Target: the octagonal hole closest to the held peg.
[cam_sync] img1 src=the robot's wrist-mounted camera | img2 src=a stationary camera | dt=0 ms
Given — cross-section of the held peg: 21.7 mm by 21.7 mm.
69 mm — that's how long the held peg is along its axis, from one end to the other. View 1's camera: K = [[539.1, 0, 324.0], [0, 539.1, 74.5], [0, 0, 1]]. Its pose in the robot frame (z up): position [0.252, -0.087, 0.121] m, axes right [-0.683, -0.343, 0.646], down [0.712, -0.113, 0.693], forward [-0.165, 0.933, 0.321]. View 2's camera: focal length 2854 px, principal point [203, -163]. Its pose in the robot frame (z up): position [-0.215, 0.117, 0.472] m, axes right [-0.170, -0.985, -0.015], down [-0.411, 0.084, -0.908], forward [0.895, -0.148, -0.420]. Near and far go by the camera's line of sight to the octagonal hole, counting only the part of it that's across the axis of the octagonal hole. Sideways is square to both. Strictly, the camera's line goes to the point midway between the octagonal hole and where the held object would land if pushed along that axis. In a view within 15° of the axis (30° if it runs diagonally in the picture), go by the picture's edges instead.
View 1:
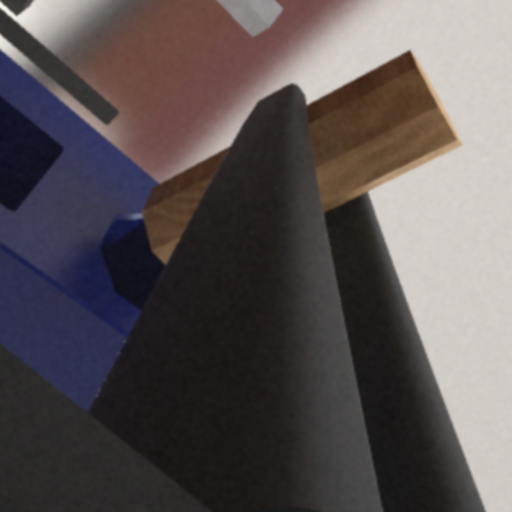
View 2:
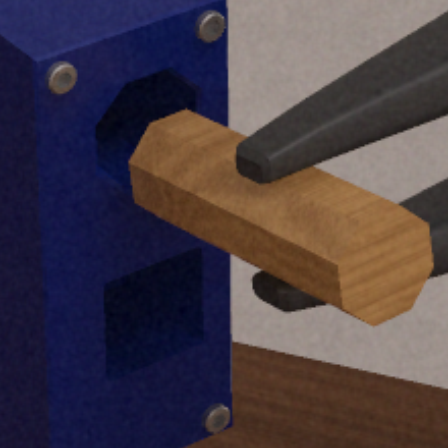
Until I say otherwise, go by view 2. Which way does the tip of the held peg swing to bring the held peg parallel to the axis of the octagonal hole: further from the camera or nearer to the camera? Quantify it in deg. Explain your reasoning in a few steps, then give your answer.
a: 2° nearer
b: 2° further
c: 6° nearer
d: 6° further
Tip at [175, 164]
50 mm back along its center line: [322, 235]
If it were straight, that would be at [321, 275]
The difference has a component of 19.9 px nearer to the camera
At about 3.53 px/mm, that's 19.9 / 3.53 = 5.6 mm
Its tail end leans asin(5.6 / 50) = 6° that way, so its tip points further from the camera
So: c

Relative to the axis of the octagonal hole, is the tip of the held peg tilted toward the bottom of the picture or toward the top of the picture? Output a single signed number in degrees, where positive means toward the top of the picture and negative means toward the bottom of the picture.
-7

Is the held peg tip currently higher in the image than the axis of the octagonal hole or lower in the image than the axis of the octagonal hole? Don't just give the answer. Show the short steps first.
Tip at [175, 164], octagonal hole at [149, 131]
Gap along the axis ≈ 10.9 mm
Pushed straight in, it lands at [145, 142]
Its miss has a component of 11.0 px toward the bottom of the picture
Scale that way ≈ 4.85 px/mm
Offset = 11.0 / 4.85 = 2.3 mm
So: Lower

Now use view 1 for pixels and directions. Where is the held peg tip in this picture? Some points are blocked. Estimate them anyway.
[175, 230]

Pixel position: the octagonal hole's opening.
[150, 262]

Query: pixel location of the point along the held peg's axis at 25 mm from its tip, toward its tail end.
[263, 185]

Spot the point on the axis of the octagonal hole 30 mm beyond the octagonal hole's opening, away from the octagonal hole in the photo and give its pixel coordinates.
[239, 195]

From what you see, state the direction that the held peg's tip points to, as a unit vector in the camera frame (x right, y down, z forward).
[-0.86, 0.47, 0.20]

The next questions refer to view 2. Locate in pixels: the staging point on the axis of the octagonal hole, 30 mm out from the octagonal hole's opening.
[233, 194]

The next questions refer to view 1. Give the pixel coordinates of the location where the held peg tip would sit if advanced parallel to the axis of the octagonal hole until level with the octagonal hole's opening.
[145, 253]
